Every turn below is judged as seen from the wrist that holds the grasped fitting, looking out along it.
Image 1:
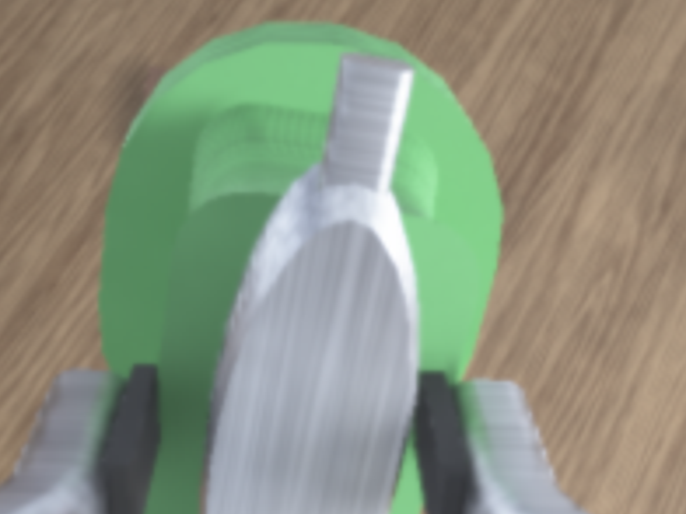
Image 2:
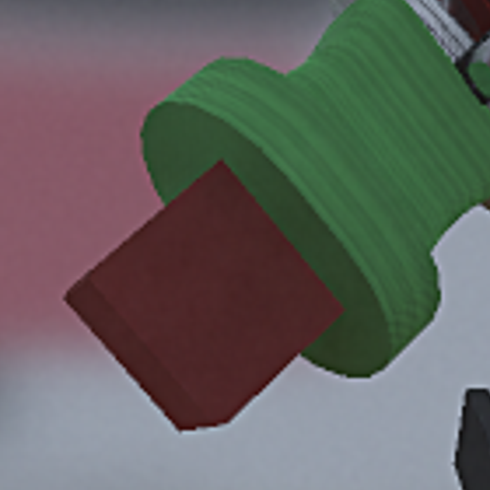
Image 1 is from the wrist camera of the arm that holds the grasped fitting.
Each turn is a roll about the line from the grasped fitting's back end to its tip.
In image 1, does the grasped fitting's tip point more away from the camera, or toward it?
Away
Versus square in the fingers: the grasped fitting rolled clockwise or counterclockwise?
Clockwise
